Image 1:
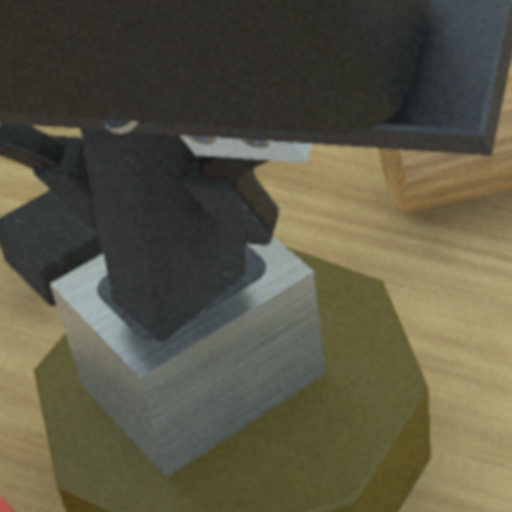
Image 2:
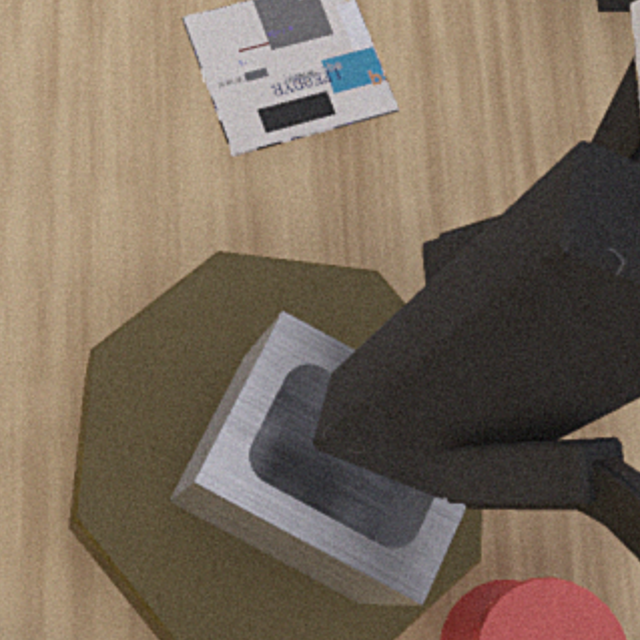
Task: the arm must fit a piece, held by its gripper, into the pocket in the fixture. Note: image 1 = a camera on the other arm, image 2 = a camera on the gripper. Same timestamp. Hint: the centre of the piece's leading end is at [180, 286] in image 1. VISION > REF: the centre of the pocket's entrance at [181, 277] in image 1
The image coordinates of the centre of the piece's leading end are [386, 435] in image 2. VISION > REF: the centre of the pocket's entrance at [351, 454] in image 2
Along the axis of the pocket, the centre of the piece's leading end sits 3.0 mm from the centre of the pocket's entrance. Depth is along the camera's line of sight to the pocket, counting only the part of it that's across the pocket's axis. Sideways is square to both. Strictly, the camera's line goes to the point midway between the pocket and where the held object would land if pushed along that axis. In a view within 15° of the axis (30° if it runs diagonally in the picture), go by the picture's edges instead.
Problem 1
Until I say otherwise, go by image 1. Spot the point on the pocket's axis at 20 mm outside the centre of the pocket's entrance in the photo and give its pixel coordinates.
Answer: [164, 196]
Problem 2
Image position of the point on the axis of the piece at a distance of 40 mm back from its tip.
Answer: [164, 145]
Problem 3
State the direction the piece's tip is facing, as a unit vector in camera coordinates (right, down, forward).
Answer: [-0.07, 0.50, 0.86]
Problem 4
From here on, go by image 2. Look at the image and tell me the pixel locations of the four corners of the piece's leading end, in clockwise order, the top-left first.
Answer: [334, 376], [454, 424], [440, 496], [315, 446]
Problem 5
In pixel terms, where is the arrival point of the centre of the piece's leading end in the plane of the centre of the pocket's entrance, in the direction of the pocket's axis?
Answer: [379, 438]
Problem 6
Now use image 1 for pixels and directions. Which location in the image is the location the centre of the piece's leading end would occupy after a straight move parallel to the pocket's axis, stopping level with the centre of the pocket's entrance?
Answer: [182, 298]
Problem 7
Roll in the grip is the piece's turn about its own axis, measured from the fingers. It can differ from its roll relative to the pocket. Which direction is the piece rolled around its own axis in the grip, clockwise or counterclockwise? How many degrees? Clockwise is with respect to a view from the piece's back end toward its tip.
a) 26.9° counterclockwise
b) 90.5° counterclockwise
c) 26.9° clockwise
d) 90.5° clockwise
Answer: c
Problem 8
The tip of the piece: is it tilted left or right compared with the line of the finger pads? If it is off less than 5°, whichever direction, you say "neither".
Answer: Left
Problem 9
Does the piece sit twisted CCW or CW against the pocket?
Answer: It sits twisted 8.2° CCW.
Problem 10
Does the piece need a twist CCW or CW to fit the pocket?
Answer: It needs an 8.2° twist CW.
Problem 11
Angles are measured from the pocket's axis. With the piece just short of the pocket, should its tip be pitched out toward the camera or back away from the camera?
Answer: Out toward the camera
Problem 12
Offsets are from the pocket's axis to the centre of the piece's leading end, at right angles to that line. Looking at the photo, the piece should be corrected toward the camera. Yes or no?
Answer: No
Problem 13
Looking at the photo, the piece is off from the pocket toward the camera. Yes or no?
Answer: Yes
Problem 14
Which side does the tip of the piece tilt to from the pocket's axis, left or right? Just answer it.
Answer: Left
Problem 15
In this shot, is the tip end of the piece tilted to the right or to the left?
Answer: It's tilted to the left.
